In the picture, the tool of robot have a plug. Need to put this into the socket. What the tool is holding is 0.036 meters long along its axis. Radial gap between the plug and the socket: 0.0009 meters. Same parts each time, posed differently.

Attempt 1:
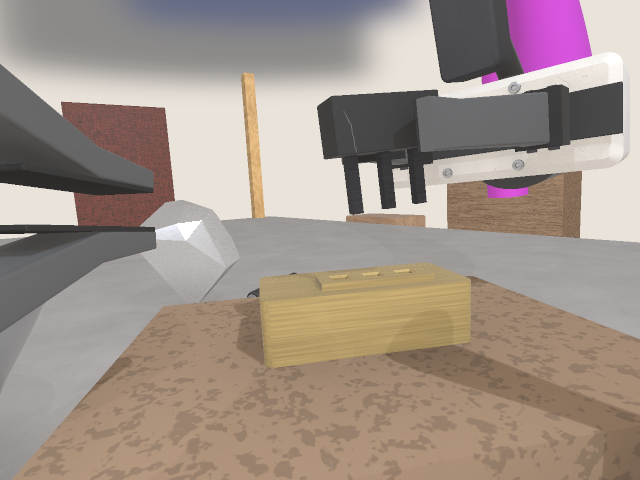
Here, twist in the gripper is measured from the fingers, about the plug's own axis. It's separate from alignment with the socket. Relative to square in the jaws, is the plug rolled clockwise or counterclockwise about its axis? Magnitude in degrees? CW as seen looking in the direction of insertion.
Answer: clockwise, 29°
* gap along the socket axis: 23.5 mm

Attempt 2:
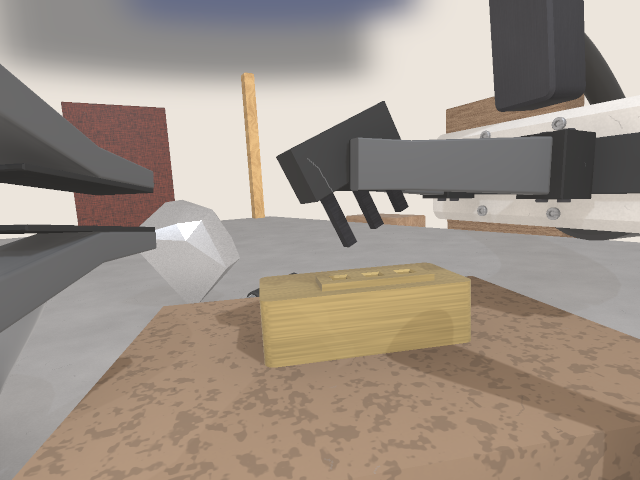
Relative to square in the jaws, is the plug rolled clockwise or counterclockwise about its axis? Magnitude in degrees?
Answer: counterclockwise, 1°
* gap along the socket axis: 17.5 mm

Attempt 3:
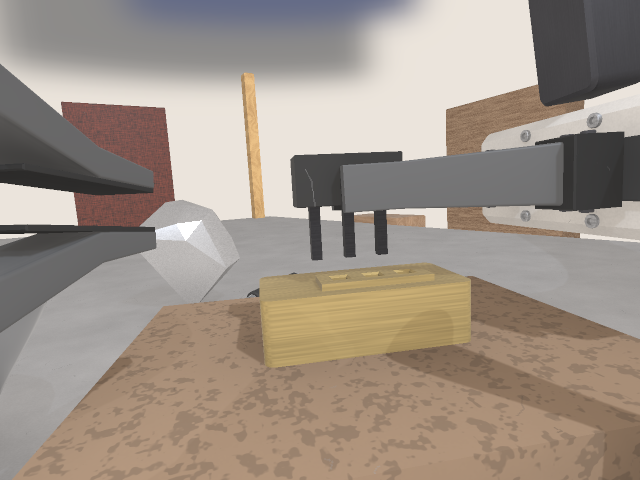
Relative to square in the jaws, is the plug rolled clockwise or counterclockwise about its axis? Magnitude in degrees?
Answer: counterclockwise, 1°
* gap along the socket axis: 6.5 mm

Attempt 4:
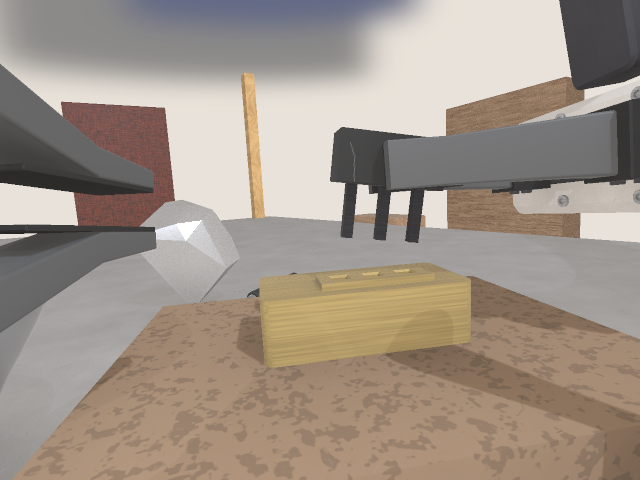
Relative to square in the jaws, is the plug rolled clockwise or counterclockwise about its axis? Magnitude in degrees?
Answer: clockwise, 1°
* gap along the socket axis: 12.3 mm

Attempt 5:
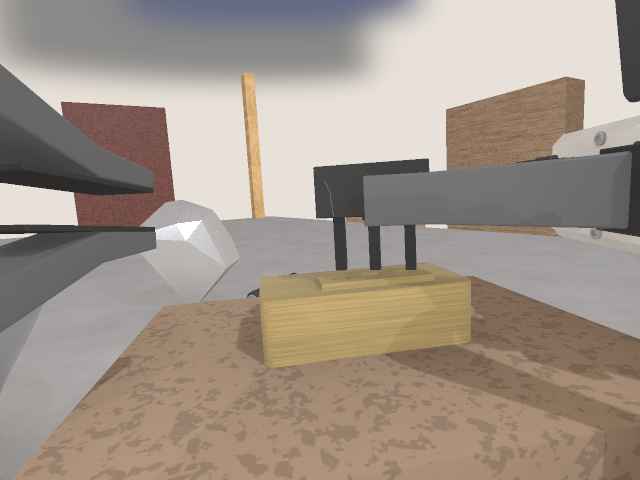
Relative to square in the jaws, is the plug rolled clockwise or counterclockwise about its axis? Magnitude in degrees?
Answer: clockwise, 10°
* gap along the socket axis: 2.6 mm

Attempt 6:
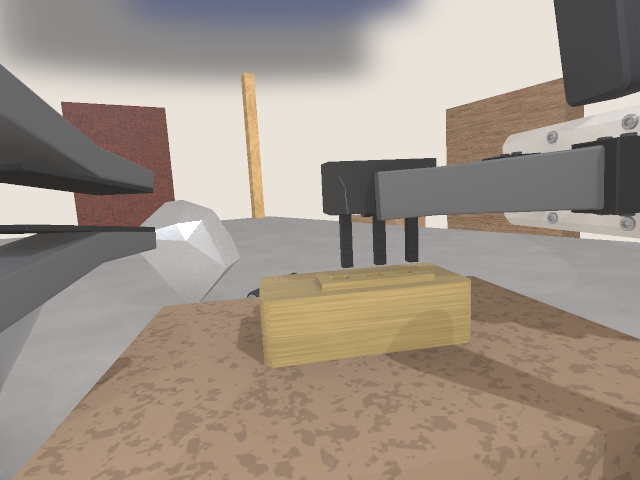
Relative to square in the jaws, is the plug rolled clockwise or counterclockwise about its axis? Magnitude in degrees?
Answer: 0°
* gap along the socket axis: 3.7 mm

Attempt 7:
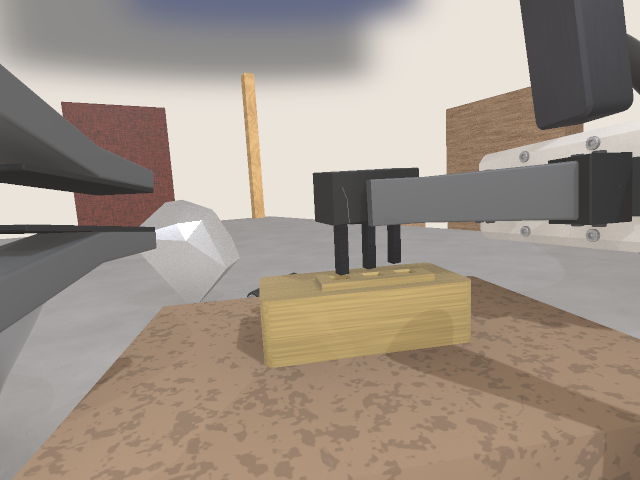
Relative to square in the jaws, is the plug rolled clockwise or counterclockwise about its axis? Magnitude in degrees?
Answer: counterclockwise, 16°
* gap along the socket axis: 1.1 mm

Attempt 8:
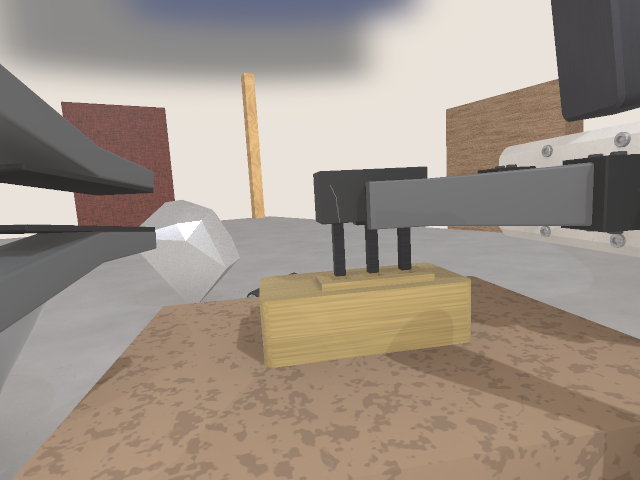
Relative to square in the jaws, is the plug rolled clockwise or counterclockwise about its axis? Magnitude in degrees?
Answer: 0°
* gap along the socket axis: 0.9 mm
